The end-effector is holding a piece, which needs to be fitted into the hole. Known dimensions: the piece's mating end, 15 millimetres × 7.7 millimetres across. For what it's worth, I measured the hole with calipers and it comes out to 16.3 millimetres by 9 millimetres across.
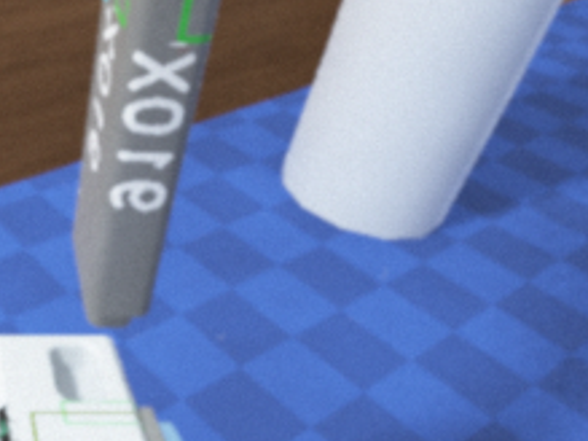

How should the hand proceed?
Swing the piece's tail end 2 degrees left and 12 degrees away from the camera, pivoting on its tip. Turn it 2 degrees counterclockwise, as seen from its tail end. Shift the piece 3.1 mm left and 1.2 mm towards the camera. Then slide it straight in.

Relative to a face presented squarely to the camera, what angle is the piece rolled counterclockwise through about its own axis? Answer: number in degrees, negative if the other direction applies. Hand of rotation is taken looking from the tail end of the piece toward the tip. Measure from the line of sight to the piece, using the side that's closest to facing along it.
15

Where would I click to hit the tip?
(104, 297)

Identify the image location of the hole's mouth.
(78, 370)

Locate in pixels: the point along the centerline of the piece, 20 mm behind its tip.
(120, 204)

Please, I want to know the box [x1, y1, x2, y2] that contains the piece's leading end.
[78, 268, 132, 328]

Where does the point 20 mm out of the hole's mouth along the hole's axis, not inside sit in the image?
(88, 272)

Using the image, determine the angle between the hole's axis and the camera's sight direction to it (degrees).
54

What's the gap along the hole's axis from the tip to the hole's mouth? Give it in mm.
14.9 mm

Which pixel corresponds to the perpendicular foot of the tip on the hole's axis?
(85, 298)

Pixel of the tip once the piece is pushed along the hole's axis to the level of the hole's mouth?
(96, 369)

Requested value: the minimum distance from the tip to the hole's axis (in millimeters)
3.3
